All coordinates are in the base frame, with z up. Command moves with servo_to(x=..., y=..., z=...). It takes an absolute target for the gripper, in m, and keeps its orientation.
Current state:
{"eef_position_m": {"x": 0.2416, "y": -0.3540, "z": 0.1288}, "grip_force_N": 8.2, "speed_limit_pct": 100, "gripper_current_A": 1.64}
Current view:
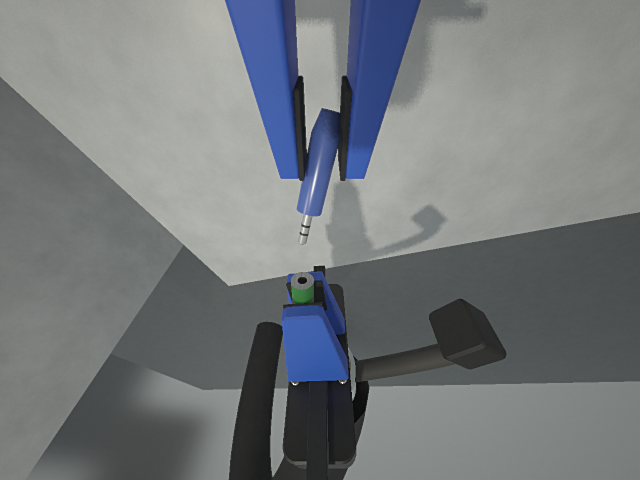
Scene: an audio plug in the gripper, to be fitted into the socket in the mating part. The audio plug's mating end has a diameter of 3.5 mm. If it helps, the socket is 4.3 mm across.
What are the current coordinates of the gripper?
{"x": 0.2416, "y": -0.3540, "z": 0.1288}
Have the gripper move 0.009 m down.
servo_to(x=0.2416, y=-0.3540, z=0.1198)
